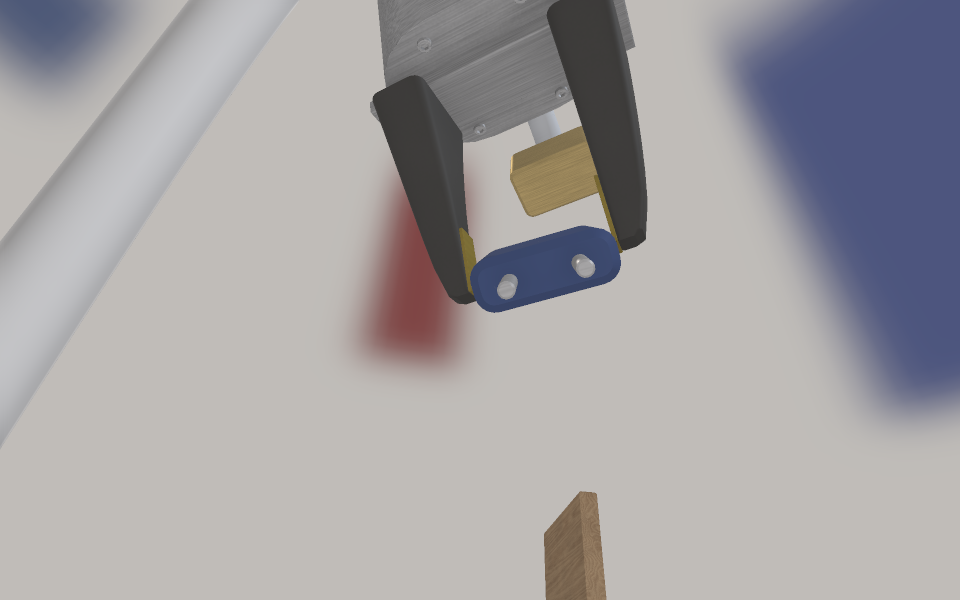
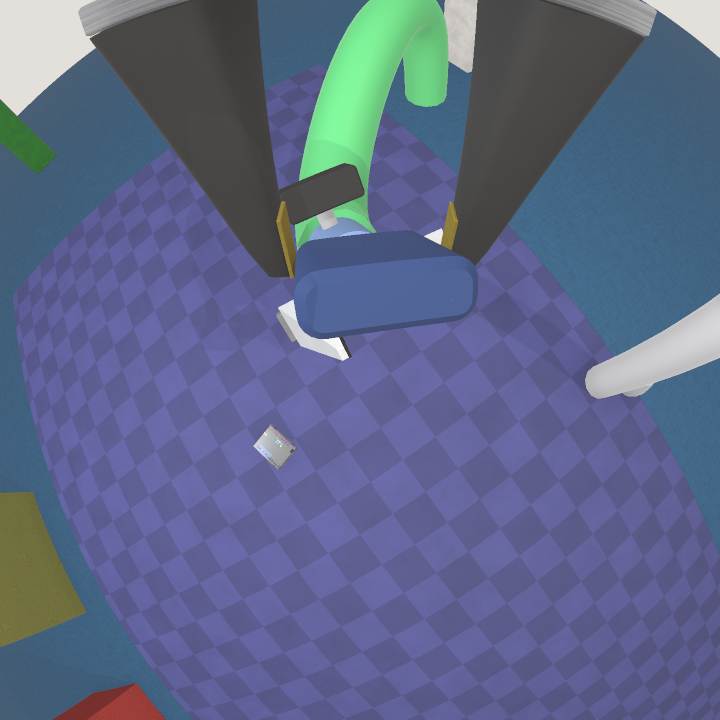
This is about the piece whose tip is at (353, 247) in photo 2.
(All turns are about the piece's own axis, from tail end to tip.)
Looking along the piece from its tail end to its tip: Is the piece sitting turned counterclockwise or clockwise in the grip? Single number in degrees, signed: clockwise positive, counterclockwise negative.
-4
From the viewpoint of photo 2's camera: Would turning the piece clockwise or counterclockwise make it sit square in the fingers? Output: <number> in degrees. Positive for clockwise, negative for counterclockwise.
4
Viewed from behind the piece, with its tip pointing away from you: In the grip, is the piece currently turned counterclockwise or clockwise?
Counterclockwise
